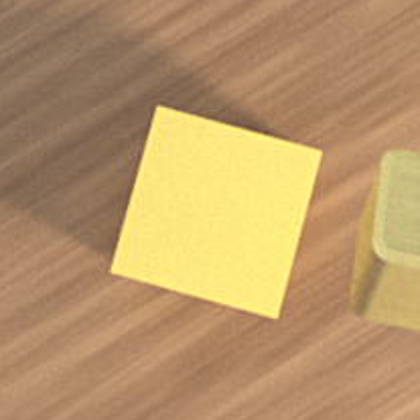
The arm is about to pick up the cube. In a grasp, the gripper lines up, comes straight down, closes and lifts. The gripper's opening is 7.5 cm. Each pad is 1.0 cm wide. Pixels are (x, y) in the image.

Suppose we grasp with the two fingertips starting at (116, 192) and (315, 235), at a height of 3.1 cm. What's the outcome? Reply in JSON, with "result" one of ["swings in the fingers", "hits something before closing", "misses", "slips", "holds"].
{"result": "holds"}
